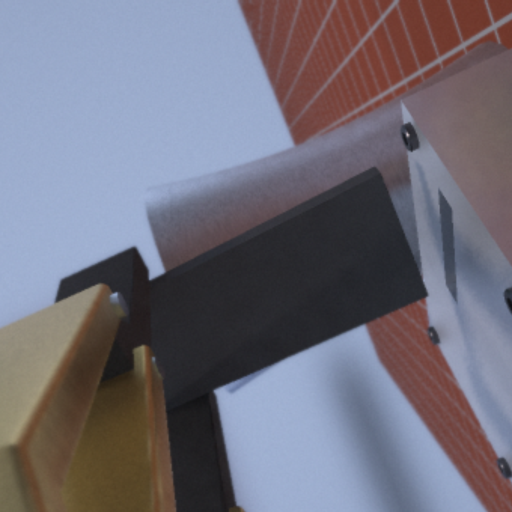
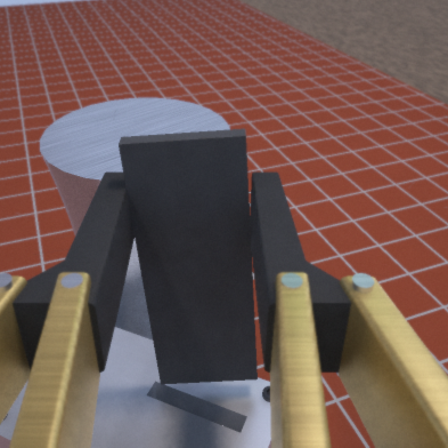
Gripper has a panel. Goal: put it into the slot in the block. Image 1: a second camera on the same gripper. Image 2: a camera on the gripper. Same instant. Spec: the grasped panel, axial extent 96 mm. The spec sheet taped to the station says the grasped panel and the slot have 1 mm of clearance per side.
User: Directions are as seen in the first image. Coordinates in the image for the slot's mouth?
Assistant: (448, 250)
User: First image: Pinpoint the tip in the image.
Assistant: (403, 233)
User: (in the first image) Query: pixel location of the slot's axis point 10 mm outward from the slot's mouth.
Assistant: (404, 268)
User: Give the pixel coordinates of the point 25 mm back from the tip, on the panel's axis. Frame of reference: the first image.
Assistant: (303, 280)
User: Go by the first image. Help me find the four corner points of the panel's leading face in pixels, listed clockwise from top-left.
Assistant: (375, 165), (381, 173), (429, 296), (422, 286)
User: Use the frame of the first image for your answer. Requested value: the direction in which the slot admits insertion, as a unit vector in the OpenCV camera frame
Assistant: [0.90, -0.37, -0.23]
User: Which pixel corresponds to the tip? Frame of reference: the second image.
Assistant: (209, 377)
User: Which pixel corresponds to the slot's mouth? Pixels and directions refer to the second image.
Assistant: (195, 405)
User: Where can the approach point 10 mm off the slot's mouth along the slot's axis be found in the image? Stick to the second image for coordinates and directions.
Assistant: (195, 387)
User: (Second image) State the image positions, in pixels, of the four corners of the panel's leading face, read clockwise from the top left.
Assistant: (162, 374), (256, 369), (257, 380), (160, 384)
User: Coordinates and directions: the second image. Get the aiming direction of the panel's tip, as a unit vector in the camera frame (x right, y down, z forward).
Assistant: [0.07, 0.88, 0.47]
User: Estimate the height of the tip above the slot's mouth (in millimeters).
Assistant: 7
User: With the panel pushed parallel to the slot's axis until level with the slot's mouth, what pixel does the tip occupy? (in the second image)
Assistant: (209, 389)
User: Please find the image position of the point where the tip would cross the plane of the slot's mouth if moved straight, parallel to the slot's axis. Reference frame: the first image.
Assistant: (432, 221)
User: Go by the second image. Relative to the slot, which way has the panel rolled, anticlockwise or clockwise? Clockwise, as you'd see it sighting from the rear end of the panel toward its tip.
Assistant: Anticlockwise
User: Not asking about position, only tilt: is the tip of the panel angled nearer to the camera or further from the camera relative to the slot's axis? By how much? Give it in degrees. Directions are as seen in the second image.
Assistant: 2° nearer
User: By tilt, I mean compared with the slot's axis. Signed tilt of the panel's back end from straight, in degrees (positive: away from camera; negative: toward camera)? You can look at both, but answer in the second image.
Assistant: +2°
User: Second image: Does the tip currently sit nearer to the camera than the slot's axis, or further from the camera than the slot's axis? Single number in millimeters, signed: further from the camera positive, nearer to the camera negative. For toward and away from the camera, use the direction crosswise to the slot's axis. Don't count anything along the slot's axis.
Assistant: +7
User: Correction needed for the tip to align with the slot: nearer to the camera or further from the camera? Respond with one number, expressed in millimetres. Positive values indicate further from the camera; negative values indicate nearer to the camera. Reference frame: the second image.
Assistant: -7
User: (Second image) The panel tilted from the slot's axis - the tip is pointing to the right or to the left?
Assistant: Right
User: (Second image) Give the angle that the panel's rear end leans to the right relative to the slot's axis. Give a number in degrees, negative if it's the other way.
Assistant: -4
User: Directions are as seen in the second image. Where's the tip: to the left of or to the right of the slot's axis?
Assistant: Right
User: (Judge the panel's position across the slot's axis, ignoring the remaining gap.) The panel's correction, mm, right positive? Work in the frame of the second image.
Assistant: -5 mm
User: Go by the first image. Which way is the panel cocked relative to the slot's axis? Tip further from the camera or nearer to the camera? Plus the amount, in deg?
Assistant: 4° nearer
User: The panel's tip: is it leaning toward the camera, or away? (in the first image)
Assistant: toward
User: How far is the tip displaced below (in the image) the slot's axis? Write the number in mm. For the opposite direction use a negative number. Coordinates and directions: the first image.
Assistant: -8
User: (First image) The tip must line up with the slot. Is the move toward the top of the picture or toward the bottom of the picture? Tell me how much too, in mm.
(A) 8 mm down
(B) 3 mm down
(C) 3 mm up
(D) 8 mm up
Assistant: A
